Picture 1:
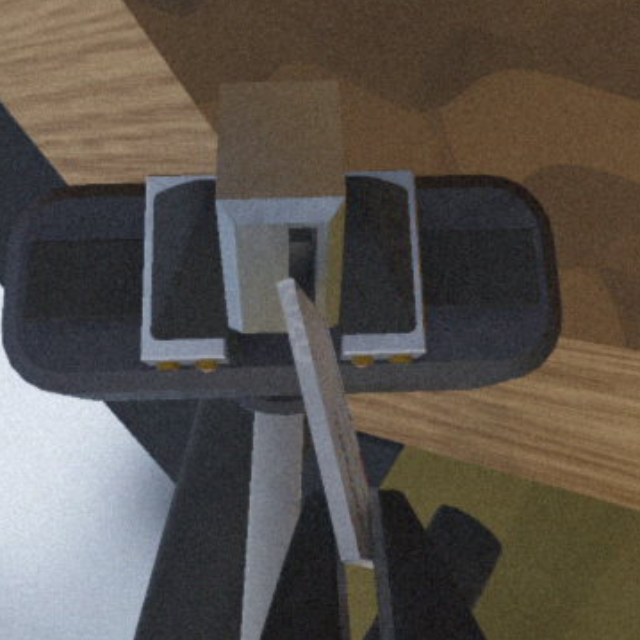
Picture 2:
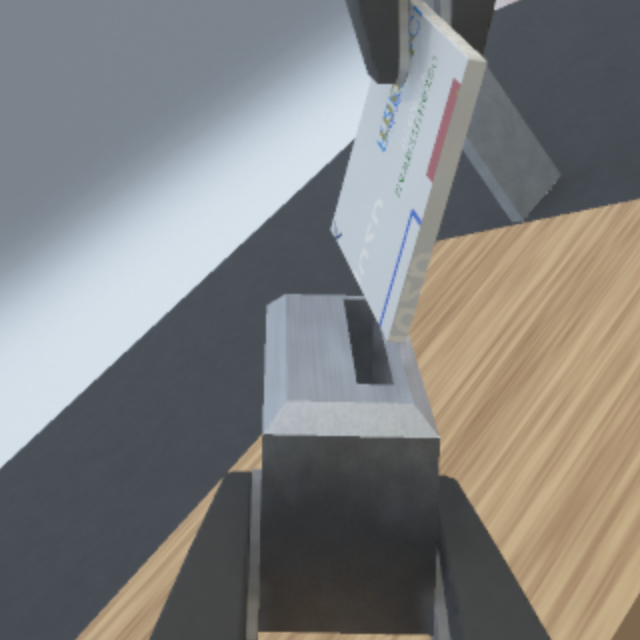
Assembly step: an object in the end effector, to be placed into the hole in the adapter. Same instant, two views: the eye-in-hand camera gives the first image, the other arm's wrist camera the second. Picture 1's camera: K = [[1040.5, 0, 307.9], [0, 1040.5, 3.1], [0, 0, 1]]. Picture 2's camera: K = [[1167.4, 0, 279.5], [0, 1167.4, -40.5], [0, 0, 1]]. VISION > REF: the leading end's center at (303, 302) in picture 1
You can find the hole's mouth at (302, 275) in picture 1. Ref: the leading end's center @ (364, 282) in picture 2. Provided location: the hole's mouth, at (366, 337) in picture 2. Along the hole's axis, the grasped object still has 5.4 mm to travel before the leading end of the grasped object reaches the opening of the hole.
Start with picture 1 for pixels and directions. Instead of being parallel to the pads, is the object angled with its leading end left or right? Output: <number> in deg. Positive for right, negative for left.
-12

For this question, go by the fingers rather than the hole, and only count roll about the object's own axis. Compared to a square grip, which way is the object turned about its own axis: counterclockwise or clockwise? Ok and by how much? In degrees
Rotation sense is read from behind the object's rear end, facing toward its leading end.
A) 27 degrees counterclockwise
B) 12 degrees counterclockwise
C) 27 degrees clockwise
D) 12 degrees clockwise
B

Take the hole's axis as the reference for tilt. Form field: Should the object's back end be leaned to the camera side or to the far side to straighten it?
The back end should be leaned 11° to the camera side.

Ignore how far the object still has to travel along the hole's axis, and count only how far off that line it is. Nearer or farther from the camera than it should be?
nearer

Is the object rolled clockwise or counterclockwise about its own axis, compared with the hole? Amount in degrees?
13 degrees counterclockwise

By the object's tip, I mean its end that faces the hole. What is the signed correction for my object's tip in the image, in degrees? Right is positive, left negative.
12°

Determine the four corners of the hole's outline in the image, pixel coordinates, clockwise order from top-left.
(288, 228), (317, 227), (315, 317), (289, 318)

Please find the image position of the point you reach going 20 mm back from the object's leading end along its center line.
(341, 457)

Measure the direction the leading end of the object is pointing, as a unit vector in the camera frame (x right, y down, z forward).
[-0.24, -0.82, 0.52]

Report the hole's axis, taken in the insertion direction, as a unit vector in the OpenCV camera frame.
[-0.03, -0.73, 0.68]

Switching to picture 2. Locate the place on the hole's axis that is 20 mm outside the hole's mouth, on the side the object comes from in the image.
(371, 161)

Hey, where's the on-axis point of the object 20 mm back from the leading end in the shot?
(409, 122)

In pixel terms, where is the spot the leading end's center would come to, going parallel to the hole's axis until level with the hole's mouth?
(363, 329)

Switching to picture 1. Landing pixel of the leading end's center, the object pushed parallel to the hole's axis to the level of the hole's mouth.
(301, 266)
